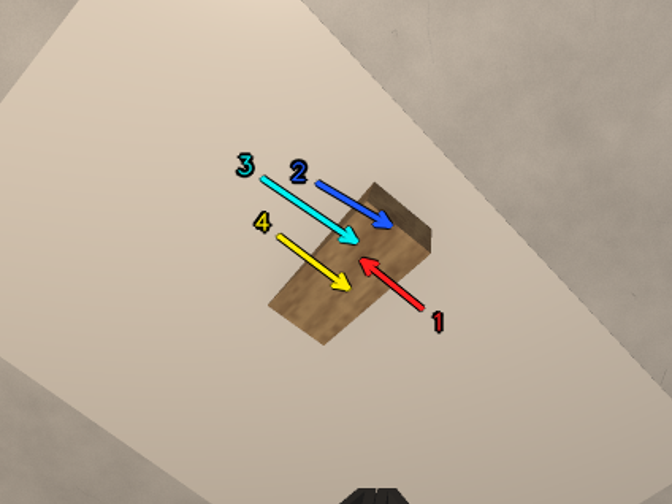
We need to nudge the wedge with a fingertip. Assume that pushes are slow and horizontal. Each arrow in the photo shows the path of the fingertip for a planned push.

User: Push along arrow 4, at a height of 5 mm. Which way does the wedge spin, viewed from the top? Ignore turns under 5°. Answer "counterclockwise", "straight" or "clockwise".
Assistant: counterclockwise
